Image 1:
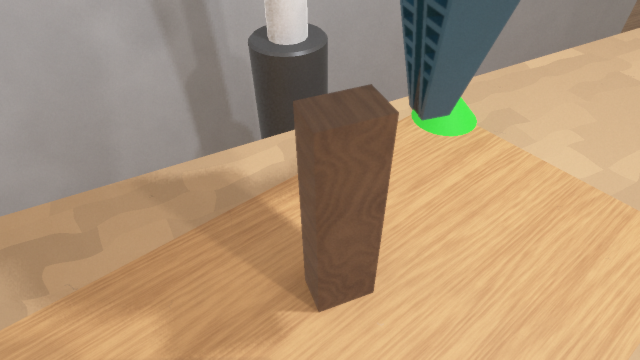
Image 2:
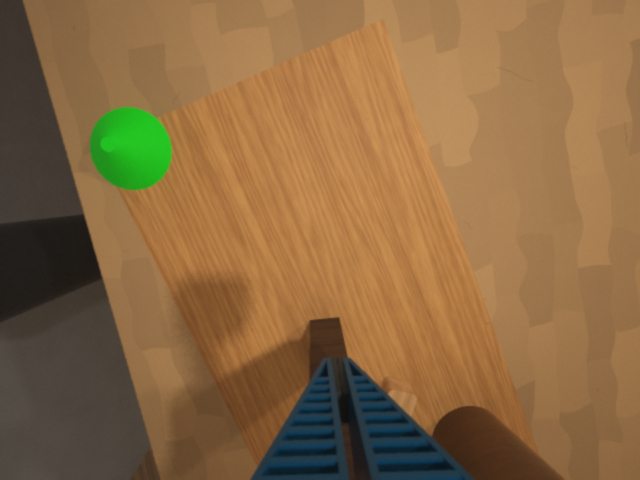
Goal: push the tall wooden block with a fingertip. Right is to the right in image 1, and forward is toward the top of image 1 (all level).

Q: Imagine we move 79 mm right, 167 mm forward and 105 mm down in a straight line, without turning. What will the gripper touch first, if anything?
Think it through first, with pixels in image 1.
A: Path of the gripper's tip: (429, 110) to (460, 106)
Height above the table: 115 mm to 9 mm
After 189 mm, a finger hits the plastic cone at (454, 103).
Answer: The plastic cone
